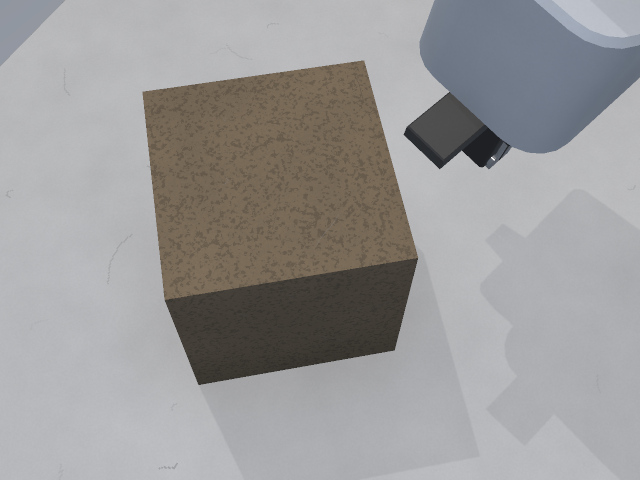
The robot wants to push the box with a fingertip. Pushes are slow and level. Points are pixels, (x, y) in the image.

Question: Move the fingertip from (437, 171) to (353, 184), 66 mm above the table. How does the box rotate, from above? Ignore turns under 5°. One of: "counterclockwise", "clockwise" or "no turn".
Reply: no turn
